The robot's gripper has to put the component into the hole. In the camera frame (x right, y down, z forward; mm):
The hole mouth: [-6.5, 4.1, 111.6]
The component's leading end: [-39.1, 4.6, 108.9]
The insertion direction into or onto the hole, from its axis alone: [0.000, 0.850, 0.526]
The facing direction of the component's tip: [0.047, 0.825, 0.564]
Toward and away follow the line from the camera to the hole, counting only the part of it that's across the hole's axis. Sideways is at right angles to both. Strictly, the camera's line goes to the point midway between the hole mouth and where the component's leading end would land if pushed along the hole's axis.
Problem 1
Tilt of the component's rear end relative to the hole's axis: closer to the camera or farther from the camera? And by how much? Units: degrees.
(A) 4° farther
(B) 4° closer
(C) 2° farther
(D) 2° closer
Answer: D
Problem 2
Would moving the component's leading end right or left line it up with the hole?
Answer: Right
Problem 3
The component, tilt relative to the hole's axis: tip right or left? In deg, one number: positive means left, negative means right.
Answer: -3
